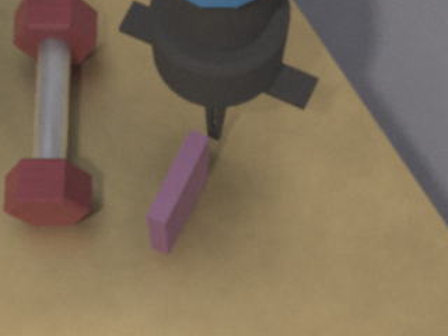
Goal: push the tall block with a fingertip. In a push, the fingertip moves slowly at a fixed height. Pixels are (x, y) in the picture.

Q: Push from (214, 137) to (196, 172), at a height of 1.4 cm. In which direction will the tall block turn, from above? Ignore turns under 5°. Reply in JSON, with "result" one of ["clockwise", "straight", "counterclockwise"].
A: {"result": "straight"}
